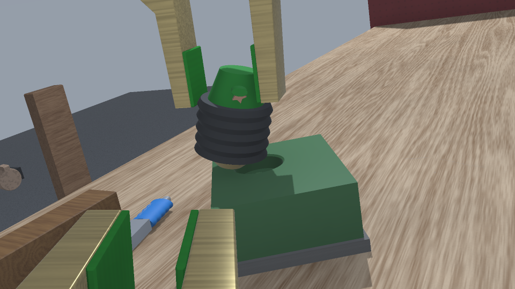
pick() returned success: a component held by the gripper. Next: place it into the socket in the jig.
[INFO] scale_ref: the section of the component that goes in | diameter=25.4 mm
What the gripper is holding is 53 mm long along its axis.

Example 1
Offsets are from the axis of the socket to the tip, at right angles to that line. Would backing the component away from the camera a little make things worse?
Yes

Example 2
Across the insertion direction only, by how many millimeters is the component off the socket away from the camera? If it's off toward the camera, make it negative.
+3 mm

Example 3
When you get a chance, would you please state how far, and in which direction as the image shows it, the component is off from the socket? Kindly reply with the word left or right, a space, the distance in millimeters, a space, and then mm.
left 15 mm

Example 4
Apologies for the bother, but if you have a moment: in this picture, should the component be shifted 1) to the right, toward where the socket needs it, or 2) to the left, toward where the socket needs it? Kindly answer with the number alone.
1

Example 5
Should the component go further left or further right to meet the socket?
right

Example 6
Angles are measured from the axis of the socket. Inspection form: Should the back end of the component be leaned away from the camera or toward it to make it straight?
The back end should be leaned 5.7° away from the camera.

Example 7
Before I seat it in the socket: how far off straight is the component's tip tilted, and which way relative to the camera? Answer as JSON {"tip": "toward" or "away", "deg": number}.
{"tip": "away", "deg": 5.7}

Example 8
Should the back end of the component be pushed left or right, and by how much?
Left, 15.5°
